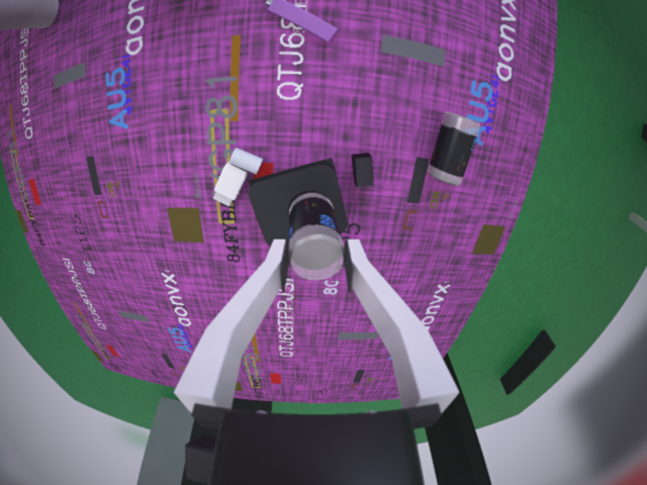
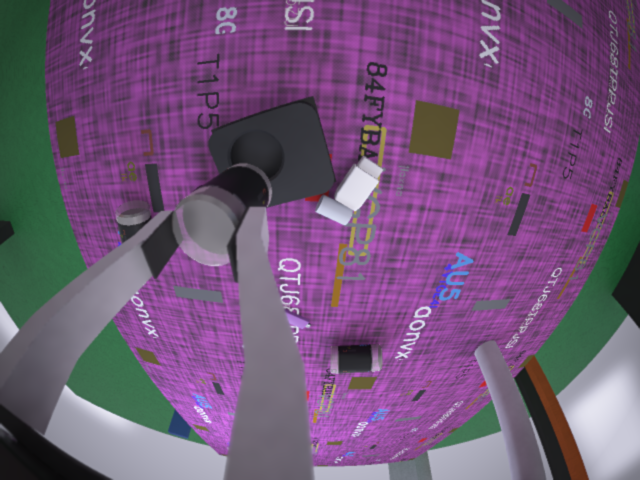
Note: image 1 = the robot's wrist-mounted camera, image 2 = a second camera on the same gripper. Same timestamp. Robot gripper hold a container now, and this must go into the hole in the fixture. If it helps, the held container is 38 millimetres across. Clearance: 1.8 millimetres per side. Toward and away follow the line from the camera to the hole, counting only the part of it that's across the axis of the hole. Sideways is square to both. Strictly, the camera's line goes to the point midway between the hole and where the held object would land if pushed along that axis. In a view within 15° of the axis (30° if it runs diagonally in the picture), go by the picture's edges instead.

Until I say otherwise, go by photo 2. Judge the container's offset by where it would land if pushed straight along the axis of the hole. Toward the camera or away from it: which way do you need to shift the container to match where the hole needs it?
Toward

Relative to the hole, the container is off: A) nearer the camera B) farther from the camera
B

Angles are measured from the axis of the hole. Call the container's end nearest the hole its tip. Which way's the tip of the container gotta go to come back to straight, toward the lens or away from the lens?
Toward

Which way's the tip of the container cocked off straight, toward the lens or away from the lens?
Away

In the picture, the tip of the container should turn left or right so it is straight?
left

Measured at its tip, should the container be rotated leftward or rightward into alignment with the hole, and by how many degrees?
Leftward, 7°

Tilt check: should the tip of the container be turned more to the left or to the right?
left
